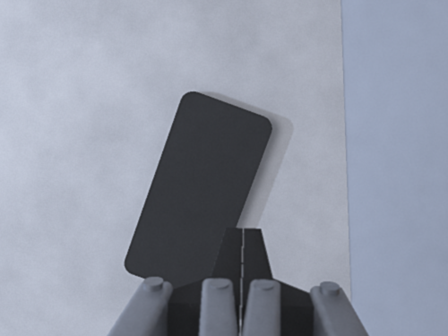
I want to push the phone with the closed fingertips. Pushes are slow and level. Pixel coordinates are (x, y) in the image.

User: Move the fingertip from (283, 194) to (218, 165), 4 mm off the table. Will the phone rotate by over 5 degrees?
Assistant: Yes
